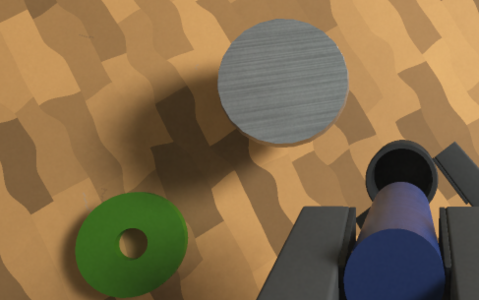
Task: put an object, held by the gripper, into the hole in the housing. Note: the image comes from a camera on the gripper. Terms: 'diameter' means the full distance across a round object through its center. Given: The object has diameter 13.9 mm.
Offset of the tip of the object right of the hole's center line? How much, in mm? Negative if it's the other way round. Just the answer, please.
0.1
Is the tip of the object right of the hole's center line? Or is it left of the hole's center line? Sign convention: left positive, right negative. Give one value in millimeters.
-0.1
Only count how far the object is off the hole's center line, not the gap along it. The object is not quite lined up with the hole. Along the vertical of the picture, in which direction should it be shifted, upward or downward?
Upward
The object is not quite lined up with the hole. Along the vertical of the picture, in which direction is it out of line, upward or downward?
Downward
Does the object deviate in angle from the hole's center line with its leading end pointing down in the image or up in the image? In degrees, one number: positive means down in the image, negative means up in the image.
0
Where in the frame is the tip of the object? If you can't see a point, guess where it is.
[400, 211]
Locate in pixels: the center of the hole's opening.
[401, 179]
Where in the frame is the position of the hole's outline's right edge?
[432, 179]
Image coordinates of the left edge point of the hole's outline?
[370, 179]
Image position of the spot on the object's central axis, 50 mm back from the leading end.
[396, 264]
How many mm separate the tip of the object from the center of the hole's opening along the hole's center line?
Hard to tell from nearly end-on: about 22 to 40 mm. A side view would settle it.
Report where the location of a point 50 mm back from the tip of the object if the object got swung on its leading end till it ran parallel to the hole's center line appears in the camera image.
[396, 264]
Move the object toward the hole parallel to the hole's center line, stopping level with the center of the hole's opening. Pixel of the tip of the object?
[402, 196]
